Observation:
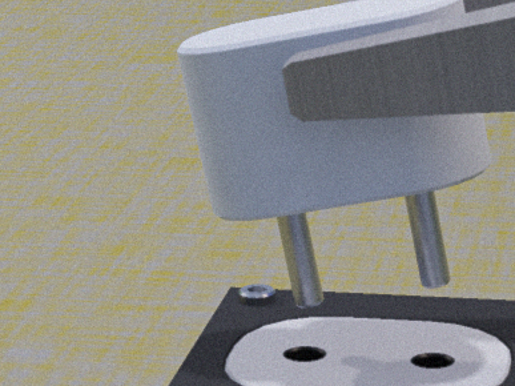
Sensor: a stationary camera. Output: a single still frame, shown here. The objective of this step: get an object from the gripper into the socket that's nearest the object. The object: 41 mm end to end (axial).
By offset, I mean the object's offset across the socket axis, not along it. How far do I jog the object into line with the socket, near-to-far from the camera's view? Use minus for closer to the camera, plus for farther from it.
-2 mm
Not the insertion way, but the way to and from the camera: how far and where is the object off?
2 mm too far from the camera
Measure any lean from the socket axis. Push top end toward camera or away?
toward
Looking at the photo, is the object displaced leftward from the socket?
No
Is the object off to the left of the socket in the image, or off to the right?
It's off to the right.
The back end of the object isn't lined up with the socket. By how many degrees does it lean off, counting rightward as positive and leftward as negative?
-11°
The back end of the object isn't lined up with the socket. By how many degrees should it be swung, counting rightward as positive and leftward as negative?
+11°
